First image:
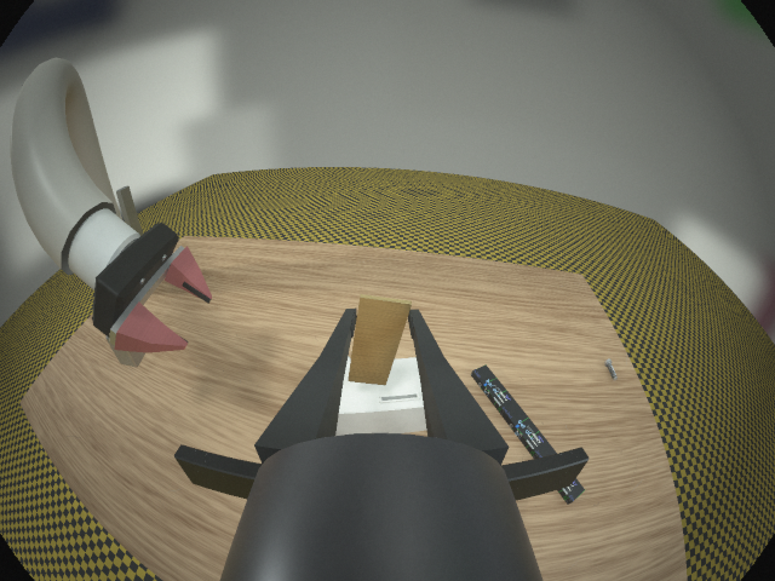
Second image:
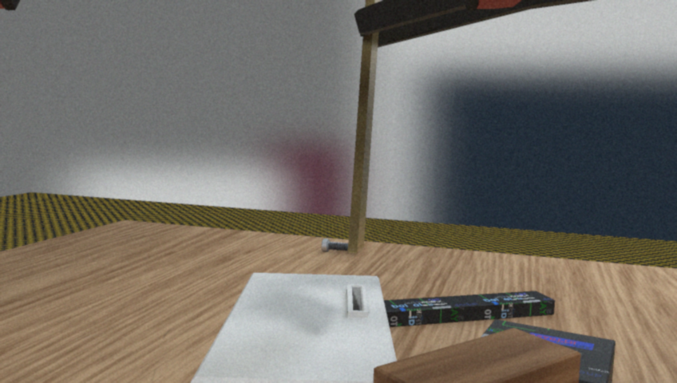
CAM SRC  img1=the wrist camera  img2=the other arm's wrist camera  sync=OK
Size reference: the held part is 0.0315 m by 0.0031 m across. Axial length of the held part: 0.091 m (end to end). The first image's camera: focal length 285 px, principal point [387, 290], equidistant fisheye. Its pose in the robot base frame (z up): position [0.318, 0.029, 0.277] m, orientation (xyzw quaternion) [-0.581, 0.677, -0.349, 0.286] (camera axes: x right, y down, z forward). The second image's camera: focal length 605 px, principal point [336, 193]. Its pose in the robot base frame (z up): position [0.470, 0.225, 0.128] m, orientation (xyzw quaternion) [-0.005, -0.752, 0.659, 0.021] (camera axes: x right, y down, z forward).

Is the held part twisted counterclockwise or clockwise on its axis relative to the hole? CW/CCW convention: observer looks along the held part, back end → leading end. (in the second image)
Clockwise
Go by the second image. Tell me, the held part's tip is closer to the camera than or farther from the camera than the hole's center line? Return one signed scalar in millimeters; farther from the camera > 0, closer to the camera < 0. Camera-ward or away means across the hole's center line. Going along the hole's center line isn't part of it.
-28.3
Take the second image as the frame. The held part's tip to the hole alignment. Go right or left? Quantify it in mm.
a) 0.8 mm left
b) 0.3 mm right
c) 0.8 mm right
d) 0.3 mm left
c
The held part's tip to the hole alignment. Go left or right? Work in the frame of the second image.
Right
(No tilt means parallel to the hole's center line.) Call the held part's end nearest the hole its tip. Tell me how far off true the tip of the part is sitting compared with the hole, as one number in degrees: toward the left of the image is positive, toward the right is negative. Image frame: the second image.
2°
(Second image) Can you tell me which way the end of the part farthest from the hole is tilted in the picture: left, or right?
Right
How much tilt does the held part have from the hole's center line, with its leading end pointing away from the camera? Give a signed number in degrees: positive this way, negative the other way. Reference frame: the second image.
-9
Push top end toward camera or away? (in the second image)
toward
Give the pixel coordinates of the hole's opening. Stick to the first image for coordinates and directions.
[399, 397]
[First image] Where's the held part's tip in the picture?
[366, 382]
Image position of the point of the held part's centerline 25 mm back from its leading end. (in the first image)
[371, 364]
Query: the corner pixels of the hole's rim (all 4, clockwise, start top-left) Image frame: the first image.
[381, 396], [416, 393], [417, 396], [382, 400]
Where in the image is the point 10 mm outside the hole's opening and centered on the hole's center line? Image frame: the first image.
[400, 391]
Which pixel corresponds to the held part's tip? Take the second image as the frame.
[356, 250]
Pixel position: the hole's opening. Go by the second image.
[357, 297]
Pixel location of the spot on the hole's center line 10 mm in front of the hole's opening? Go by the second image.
[357, 272]
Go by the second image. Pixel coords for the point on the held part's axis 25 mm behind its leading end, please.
[361, 178]
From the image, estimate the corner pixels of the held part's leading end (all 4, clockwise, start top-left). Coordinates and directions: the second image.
[347, 252], [355, 247], [363, 247], [357, 253]
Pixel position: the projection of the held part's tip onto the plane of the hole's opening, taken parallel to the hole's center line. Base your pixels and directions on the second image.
[354, 321]
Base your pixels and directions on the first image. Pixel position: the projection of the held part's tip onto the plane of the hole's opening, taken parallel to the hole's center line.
[368, 398]
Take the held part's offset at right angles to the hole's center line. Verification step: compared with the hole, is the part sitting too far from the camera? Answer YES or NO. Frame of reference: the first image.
NO
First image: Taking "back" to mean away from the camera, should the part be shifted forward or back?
back
